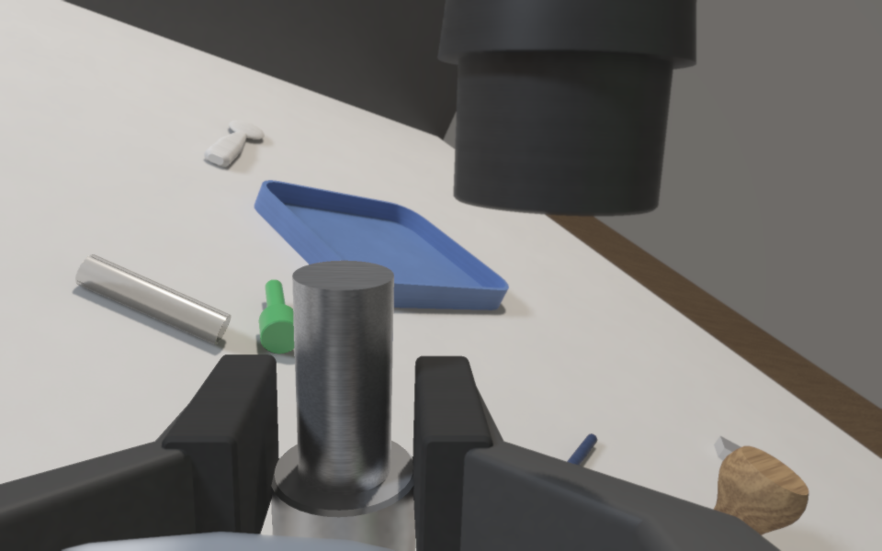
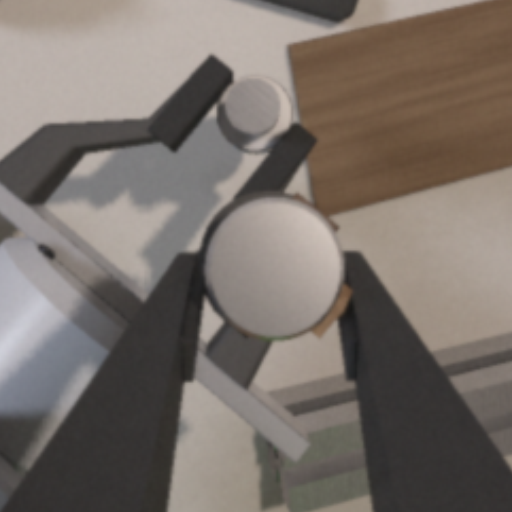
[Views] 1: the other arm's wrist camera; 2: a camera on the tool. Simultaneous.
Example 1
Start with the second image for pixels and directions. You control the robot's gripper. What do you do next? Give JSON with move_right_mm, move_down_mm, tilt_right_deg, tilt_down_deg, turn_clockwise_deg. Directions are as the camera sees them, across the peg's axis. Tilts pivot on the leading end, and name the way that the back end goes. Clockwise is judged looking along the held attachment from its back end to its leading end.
{"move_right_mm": -1.0, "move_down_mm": -32.2, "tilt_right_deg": -3, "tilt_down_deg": 3, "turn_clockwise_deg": 0}
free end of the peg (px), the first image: (343, 274)
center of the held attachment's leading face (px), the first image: (553, 202)
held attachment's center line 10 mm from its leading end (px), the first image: (561, 89)
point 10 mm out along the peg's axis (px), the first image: (343, 199)
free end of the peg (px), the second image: (252, 105)
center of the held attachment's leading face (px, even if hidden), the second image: (255, 249)
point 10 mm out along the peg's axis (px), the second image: (252, 102)
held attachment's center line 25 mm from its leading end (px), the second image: (259, 253)
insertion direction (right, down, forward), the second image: [-0.02, 0.15, 0.99]
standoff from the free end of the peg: 14.9 mm
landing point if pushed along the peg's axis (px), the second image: (256, 243)
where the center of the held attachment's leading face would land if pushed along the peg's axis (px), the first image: (540, 350)
